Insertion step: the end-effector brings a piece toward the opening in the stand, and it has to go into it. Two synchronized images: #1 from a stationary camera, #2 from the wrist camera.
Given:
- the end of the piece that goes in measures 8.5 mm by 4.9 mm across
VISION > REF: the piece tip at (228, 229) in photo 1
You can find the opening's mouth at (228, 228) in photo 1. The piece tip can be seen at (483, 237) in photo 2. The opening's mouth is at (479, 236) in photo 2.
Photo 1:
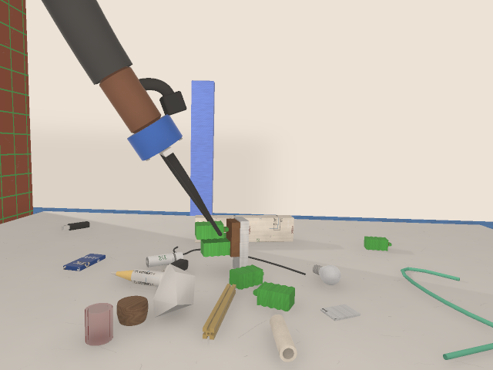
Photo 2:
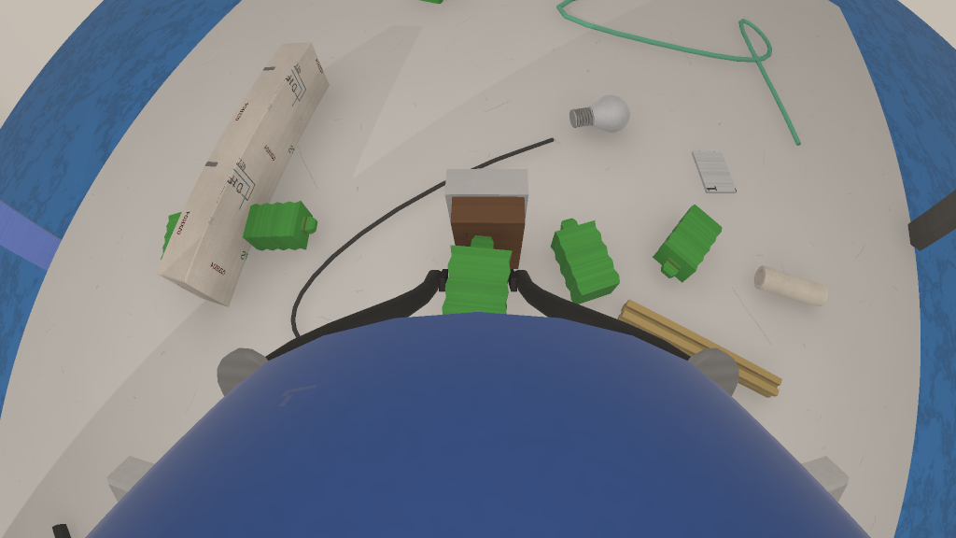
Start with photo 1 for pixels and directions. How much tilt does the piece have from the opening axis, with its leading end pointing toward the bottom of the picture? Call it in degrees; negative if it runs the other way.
-0.3

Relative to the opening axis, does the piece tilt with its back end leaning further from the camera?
Yes

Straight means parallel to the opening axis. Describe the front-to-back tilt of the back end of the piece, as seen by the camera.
Leaning away from the camera

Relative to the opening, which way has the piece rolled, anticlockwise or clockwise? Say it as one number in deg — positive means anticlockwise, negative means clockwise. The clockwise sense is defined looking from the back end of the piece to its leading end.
-2.0

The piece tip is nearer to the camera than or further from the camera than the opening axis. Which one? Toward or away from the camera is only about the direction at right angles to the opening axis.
Nearer

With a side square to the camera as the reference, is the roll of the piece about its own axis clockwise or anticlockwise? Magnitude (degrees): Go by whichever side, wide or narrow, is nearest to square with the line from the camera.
Hard to tell from this view: probably between 24.0° clockwise and 48.0° anticlockwise. I'd look again from closer, or from another side.
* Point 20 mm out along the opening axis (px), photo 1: (213, 229)
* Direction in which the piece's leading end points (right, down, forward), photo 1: [0.97, -0.02, 0.24]
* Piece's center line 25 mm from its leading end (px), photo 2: (476, 300)
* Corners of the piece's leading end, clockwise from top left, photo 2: (475, 235), (490, 236), (490, 240), (475, 239)
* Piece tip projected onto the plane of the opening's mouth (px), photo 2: (483, 236)
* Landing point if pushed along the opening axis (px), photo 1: (228, 228)

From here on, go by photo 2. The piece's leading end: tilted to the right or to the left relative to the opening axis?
Right

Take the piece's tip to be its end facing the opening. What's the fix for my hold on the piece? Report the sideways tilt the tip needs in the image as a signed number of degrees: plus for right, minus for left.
-4.6°
